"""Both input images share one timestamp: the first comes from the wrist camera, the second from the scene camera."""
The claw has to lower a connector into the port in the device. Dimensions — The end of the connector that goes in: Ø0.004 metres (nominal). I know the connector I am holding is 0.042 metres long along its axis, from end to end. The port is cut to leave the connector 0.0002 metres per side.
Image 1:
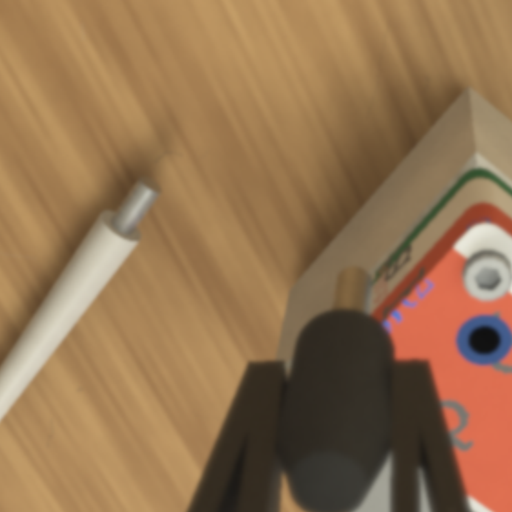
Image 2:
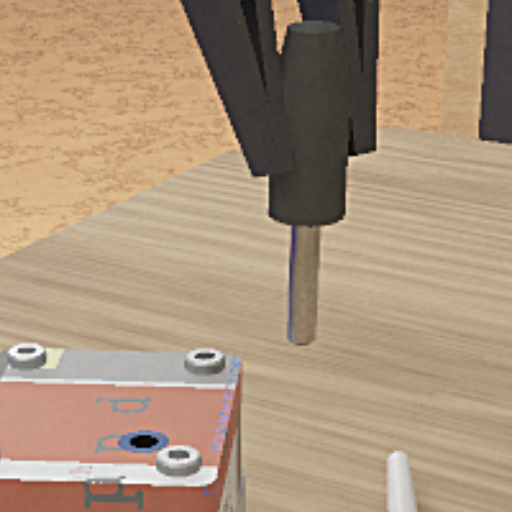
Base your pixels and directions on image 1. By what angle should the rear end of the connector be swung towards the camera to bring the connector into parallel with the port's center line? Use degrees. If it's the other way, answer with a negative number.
-1
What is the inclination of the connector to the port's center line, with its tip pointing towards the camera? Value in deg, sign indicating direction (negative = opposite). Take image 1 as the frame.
-1
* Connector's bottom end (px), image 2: [301, 341]
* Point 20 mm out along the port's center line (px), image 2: [139, 311]
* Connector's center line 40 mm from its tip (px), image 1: [329, 473]
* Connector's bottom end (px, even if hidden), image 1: [354, 280]
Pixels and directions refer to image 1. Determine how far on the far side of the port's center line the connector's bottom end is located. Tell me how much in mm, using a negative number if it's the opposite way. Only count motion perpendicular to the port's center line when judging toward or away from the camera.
-16.6
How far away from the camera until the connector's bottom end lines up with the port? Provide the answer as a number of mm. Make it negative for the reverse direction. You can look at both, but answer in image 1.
16.6
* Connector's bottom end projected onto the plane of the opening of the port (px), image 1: [360, 220]
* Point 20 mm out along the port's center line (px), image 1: [492, 420]
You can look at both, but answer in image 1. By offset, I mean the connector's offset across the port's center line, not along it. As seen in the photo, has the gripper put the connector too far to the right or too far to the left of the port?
It has put it too far to the left.
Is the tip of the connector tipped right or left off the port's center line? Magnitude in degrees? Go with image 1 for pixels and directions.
0°
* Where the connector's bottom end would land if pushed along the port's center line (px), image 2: [299, 455]
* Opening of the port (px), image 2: [143, 441]
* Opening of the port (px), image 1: [484, 340]
